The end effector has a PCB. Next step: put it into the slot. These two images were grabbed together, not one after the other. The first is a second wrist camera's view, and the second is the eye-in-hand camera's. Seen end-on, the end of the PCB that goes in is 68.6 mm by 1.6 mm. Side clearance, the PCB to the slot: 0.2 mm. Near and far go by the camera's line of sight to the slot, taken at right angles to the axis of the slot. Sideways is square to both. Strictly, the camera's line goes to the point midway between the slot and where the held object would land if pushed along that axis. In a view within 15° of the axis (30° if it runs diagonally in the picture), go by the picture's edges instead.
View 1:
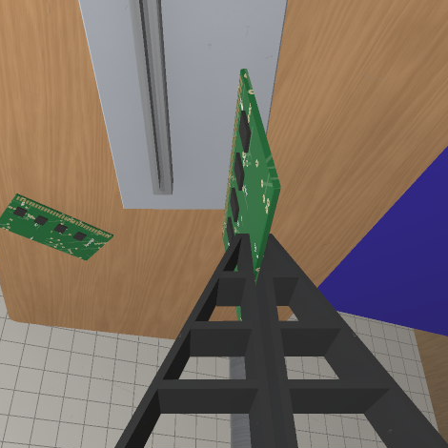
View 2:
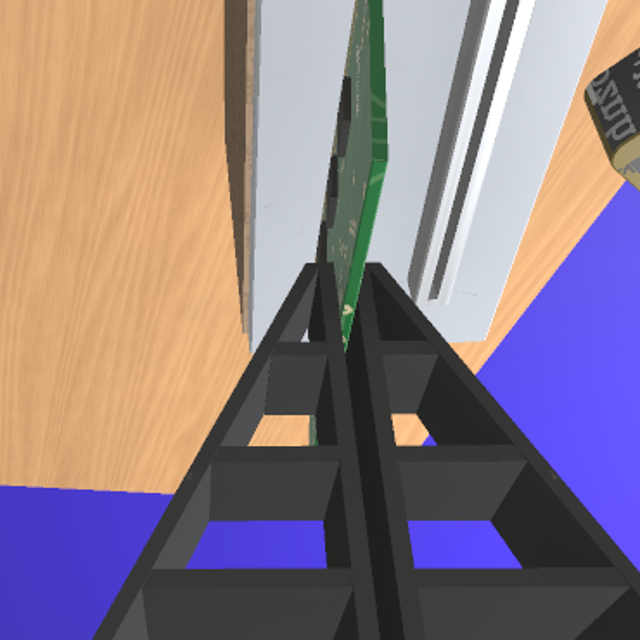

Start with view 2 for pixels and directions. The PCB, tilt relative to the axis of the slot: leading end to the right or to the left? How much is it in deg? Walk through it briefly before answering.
Leading end at [340, 131]
30 mm back along its center line: [339, 288]
If it were straight, that would be at [370, 287]
The difference has a component of 29.9 px to the left
At about 7.62 px/mm, that's 29.9 / 7.62 = 3.9 mm
Its rear end leans asin(3.9 / 30) = 7° that way, so its leading end points to the right
So: Right, 7°
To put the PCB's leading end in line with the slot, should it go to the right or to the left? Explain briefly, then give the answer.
Leading end at [340, 131], slot at [466, 173]
Gap along the axis ≈ 5.5 mm
Pushed straight in, it lands at [335, 106]
Its miss has a component of 111.1 px to the left
Scale that way ≈ 6.46 px/mm
Offset = 111.1 / 6.46 = 17.2 mm
So: Right
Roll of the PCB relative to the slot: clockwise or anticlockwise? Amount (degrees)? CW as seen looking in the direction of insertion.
Clockwise, 2°
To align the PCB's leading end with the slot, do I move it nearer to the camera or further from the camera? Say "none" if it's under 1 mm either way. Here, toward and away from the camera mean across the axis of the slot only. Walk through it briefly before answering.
View 2: leading end at [340, 131], slot at [466, 173]
View 1: leading end at [231, 166], slot at [154, 112]
Let g be the gap along the axis, d the offset away from view 2's camera, and s the offset to the right in view 2
s ≈ -17.2 mm
In view 2 it looks -11.8 mm out along the axis: 0.74 g + 0.67 d + 0.04 s = -11.8
In view 1 it looks 13.2 mm out along the axis: 0.65 g - 0.68 d + 0.34 s = 13.2
Solving: g = 5.5 mm, d = -22.7 mm
So: Further
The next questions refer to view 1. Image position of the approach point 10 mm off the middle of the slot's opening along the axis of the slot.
[152, 136]
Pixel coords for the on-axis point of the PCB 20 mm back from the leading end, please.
[242, 216]
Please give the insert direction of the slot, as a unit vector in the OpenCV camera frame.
[0.04, -0.85, 0.53]
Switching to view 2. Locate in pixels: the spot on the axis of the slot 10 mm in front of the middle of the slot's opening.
[479, 218]
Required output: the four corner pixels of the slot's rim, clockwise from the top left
[505, 3], [519, 2], [438, 296], [428, 296]
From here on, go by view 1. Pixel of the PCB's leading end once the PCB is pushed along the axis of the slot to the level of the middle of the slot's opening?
[231, 153]
